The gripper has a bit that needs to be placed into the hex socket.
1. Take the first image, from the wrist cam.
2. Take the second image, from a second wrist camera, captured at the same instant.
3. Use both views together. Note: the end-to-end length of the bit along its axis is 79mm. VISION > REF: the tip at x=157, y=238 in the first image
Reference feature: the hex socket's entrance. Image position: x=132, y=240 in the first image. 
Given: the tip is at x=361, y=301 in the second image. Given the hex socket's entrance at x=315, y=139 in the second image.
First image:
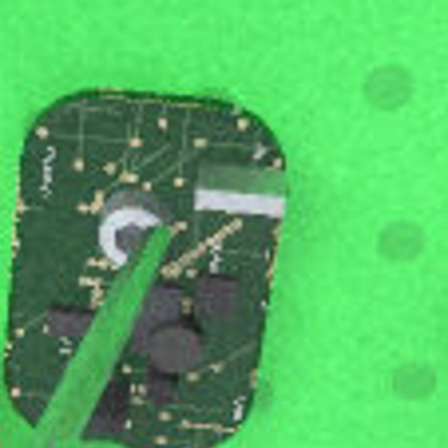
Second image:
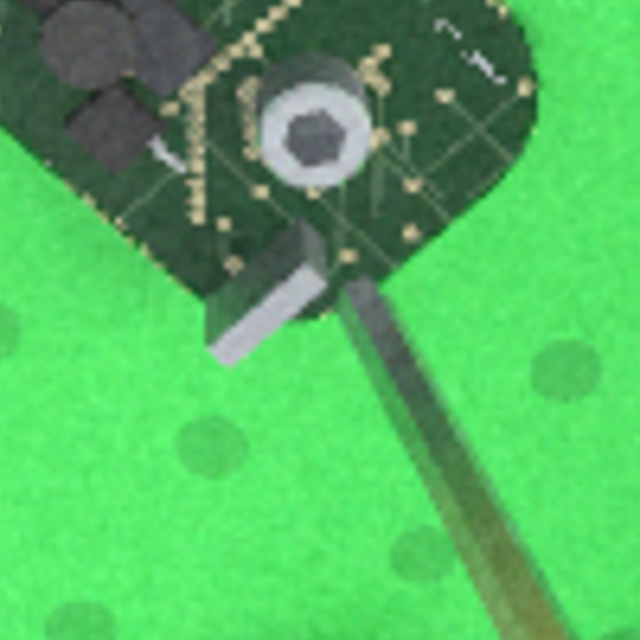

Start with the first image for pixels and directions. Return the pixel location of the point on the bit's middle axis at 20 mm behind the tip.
x=119, y=312
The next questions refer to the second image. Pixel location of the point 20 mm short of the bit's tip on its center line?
x=432, y=435
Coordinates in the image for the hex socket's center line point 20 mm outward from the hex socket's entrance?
x=332, y=272
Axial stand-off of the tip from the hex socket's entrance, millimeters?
11.5 mm
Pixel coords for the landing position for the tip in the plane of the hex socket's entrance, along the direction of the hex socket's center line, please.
x=350, y=224
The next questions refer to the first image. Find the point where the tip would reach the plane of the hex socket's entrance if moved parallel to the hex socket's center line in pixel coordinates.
x=162, y=192
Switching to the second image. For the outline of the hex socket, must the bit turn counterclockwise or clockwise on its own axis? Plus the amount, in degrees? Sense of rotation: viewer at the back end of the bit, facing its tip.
Hard to tell from this view: probably between 19° clockwise and 11° counterclockwise. I'd look again from closer, or from another side.
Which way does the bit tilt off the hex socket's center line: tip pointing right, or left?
left
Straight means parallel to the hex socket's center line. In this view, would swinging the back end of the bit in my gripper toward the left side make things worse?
No
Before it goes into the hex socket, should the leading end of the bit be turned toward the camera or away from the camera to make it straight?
toward
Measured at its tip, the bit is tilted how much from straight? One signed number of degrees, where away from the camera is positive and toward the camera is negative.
+2°
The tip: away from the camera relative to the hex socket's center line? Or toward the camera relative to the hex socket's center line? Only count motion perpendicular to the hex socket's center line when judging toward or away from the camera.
away
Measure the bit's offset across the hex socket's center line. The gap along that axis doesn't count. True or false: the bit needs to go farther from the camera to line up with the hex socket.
False
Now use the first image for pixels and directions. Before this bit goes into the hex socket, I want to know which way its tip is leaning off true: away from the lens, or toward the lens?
Away from the lens
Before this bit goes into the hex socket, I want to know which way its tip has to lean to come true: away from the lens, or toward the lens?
Toward the lens
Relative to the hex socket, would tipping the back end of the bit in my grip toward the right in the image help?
Yes
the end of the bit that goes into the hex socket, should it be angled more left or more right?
left
